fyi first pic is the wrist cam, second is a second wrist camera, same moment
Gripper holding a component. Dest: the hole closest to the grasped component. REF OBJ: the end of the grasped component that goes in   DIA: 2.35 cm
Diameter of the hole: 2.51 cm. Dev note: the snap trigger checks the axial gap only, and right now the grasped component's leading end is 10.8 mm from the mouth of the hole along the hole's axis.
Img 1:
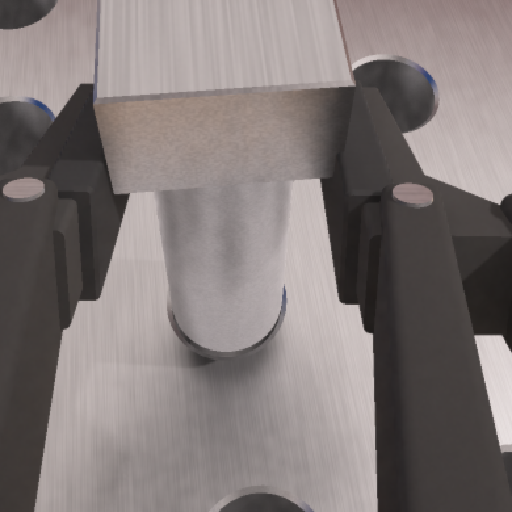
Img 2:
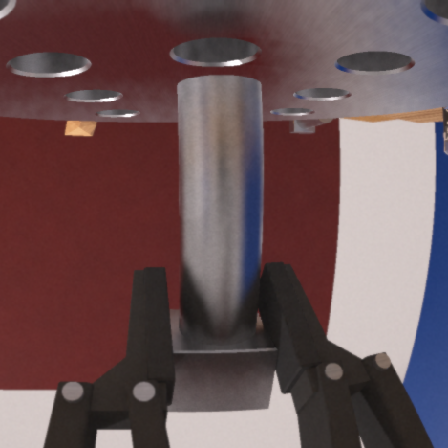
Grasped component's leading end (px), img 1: [226, 295]
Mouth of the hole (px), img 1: [226, 299]
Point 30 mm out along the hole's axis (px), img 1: [223, 237]
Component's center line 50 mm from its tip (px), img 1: [222, 171]
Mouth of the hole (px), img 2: [215, 53]
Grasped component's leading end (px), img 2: [219, 85]
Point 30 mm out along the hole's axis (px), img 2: [219, 154]
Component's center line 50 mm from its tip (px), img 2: [220, 262]
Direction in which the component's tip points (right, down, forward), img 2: [-0.02, -0.99, -0.14]
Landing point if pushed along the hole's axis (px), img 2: [217, 49]
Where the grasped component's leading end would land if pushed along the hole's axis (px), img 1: [227, 315]
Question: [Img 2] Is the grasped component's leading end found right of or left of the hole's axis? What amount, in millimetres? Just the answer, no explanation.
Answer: Right, 0.5 mm
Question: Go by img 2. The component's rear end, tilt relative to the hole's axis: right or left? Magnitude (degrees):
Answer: Left, 0.2 deg
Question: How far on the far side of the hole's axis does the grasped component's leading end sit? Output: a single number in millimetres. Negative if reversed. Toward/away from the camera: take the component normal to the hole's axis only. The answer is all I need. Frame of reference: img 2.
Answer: -3.8
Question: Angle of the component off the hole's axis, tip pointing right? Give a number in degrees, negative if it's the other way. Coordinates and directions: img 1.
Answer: -0.2
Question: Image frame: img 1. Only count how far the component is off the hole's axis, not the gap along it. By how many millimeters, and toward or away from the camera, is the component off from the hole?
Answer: 3.8 mm toward the camera.
